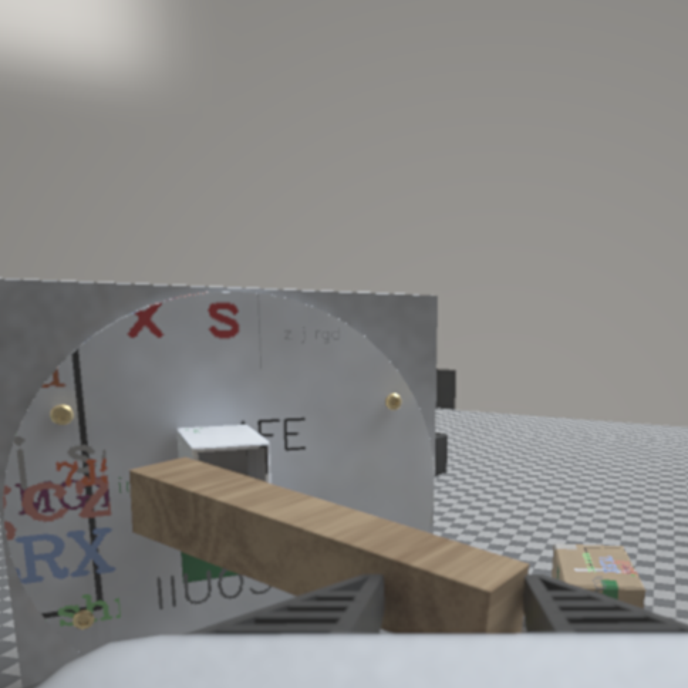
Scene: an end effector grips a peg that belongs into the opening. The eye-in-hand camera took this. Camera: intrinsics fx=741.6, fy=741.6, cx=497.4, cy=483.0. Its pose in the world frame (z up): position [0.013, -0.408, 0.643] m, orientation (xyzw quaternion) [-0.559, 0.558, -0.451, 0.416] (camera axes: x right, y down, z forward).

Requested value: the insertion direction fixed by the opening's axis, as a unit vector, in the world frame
[0.88, 0.48, 0.00]

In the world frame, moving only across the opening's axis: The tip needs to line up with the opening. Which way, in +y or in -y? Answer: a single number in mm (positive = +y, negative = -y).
-17

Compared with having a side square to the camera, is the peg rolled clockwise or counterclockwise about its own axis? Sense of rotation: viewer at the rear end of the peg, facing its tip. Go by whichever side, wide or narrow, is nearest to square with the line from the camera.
Counterclockwise

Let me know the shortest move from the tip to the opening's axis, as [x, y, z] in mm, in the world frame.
[9.1, -16.8, 0.4]

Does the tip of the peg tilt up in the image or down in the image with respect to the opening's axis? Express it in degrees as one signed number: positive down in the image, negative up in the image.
-6
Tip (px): [159, 493]
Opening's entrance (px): [233, 481]
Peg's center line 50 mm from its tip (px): [309, 546]
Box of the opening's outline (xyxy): [197, 447, 267, 515]
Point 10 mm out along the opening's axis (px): [241, 489]
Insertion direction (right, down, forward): [-0.50, -0.23, 0.83]
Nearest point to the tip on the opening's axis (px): [237, 485]
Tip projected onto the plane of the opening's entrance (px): [157, 489]
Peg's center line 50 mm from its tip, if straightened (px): [189, 555]
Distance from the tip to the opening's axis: 19 mm
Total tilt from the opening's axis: 32°
